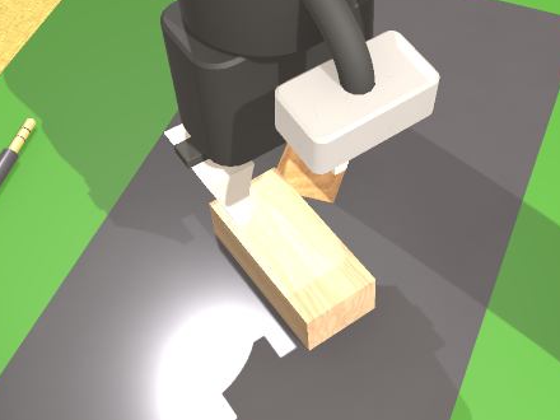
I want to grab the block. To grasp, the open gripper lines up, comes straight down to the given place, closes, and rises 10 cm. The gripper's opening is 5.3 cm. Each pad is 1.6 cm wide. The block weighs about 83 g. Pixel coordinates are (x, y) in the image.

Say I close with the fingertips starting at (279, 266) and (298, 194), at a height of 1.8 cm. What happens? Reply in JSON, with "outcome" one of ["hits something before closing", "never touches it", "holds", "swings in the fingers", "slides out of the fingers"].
{"outcome": "hits something before closing"}
